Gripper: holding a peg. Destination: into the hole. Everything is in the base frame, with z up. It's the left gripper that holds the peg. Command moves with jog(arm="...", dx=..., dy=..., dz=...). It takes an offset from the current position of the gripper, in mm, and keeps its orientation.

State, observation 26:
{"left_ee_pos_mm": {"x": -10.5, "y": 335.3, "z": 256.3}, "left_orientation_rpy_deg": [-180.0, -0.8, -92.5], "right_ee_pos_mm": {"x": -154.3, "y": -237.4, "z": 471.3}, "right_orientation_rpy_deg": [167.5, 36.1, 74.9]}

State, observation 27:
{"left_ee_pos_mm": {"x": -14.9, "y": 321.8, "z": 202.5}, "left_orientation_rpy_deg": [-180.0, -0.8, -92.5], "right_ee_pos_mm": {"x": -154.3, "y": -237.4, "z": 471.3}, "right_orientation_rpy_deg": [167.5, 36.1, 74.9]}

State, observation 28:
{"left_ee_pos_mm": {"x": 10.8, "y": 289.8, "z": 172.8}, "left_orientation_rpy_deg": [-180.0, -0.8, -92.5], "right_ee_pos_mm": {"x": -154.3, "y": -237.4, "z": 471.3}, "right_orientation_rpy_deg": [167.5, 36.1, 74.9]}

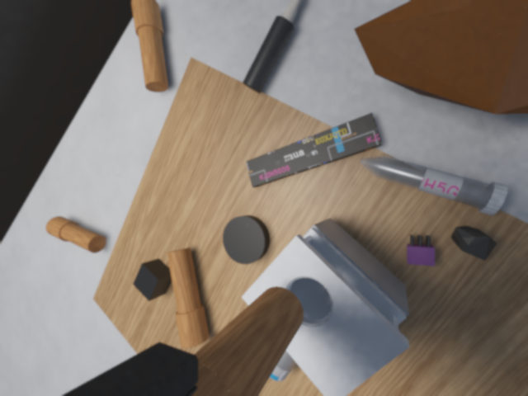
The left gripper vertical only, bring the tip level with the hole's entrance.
jog(arm="left", dx=0.0, dy=0.0, dz=-15.4)

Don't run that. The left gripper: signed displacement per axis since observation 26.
{"x": 21.3, "y": -45.5, "z": -83.5}

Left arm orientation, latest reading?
[-180.0, -0.8, -92.5]
